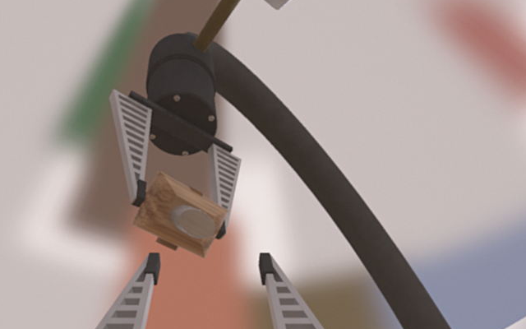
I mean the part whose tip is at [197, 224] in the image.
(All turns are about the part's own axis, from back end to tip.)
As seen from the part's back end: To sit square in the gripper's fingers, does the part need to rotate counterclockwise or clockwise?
Clockwise
